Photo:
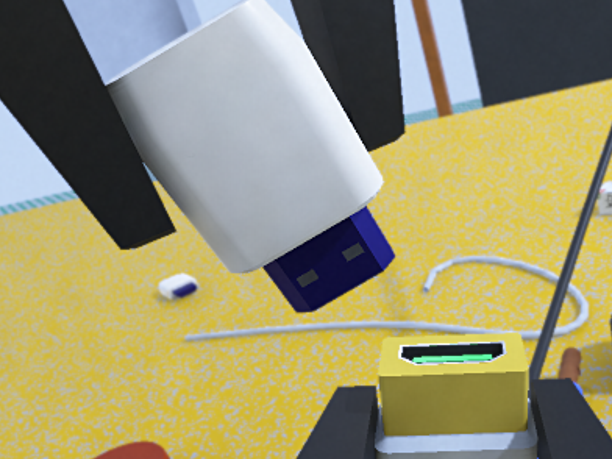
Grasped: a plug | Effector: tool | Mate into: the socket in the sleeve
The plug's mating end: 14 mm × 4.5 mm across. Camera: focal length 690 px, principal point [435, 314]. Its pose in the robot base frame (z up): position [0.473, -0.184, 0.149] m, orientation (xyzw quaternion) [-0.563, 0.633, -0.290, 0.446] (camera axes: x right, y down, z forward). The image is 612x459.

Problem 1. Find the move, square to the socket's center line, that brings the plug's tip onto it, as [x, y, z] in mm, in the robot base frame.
[8.0, -12.2, -2.4]
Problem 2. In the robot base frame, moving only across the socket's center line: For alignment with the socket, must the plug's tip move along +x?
Yes
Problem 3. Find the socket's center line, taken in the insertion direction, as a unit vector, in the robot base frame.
[0.00, 0.19, -0.98]
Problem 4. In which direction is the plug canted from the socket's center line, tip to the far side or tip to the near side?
Far side
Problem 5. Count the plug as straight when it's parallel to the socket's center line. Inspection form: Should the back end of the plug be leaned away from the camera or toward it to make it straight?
The back end should be leaned 6° away from the camera.
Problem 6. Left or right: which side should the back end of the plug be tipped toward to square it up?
Right
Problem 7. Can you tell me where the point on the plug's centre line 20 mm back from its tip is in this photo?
[252, 144]
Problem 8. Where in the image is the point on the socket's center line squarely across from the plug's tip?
[448, 256]
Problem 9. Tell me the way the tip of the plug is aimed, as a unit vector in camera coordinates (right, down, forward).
[0.44, 0.73, 0.52]
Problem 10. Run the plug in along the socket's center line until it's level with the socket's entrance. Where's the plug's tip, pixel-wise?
[358, 386]
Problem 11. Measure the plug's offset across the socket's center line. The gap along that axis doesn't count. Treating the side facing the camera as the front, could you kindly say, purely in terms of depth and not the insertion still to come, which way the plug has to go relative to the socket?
Toward the back
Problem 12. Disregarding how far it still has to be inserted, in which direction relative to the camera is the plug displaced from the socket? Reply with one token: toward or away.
toward
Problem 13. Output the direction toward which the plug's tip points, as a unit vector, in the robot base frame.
[0.14, -0.21, -0.97]
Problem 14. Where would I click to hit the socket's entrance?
[452, 353]
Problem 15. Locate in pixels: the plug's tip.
[346, 284]
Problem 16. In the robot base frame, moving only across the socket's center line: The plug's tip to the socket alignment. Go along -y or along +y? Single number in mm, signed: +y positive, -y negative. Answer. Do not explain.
-12.2
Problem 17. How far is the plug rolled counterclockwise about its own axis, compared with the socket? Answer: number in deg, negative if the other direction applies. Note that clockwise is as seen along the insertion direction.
13
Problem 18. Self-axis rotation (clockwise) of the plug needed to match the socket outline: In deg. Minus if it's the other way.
13
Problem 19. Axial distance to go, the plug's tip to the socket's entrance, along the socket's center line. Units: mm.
14.7 mm
